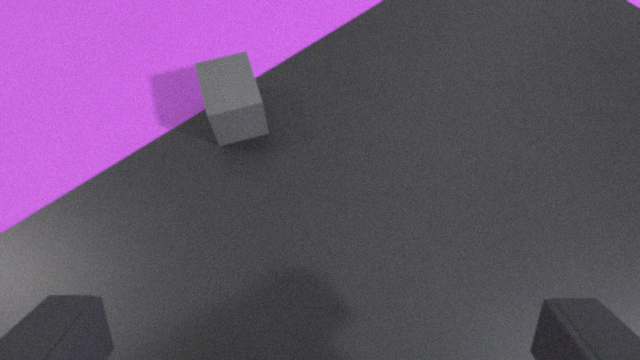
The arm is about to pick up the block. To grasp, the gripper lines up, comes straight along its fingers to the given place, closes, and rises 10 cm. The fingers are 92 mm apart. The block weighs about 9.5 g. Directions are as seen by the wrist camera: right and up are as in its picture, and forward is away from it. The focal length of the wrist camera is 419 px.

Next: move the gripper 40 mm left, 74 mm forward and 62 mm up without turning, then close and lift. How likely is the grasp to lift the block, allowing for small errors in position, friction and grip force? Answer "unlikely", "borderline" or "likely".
likely

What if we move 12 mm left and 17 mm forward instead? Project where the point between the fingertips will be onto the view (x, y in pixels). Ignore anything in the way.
[275, 300]

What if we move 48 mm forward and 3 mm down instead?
[321, 284]

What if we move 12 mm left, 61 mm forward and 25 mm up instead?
[288, 195]

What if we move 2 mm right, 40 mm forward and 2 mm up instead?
[328, 271]

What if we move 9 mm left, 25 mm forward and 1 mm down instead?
[288, 296]
